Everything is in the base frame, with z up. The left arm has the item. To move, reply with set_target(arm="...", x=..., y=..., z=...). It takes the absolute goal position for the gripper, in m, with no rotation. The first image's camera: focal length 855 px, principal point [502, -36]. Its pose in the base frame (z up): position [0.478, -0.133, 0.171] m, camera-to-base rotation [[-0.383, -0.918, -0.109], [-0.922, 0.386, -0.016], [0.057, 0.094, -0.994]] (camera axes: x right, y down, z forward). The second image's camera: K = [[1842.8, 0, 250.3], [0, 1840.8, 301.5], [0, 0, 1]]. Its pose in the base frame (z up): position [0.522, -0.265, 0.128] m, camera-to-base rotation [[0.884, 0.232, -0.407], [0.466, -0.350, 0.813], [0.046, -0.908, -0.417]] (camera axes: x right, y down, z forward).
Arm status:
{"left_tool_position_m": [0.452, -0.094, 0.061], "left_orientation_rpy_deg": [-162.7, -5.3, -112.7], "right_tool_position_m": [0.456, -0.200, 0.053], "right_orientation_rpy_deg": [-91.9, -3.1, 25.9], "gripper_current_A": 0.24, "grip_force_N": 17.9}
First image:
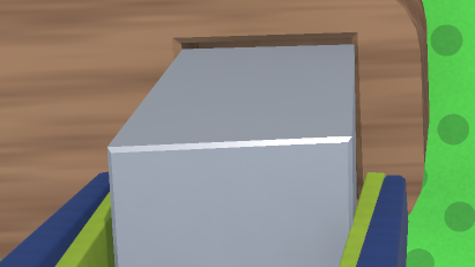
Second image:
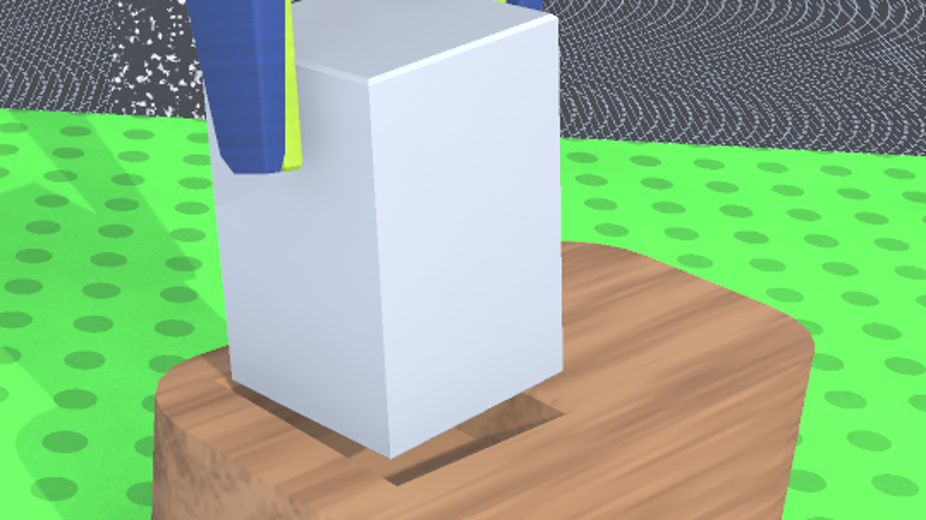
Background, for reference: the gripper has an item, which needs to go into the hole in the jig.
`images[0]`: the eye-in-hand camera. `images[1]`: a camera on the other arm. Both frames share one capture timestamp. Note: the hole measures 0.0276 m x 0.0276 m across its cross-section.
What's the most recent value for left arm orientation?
[-162.7, -5.3, -112.7]
